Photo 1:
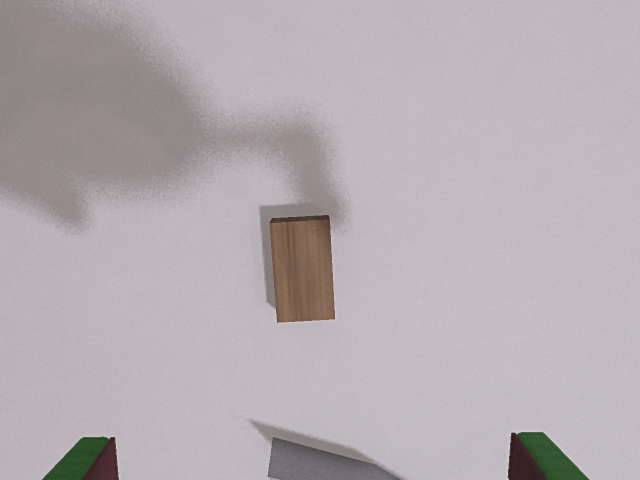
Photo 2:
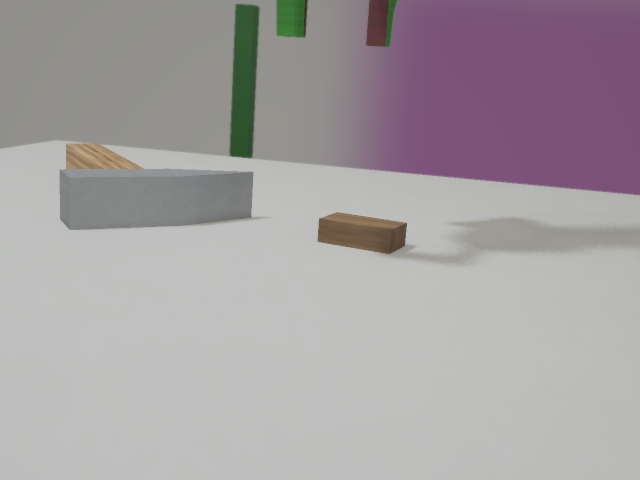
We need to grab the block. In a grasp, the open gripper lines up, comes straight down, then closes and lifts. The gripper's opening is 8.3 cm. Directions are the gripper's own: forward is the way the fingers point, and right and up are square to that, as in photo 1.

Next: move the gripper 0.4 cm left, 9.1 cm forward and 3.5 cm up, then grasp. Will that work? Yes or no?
Yes

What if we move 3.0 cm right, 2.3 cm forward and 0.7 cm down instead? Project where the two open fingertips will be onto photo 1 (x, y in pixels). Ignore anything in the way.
(268, 428) and (587, 424)

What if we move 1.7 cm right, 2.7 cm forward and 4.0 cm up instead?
(213, 246) and (546, 244)

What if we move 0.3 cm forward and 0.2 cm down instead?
(123, 462) and (503, 457)
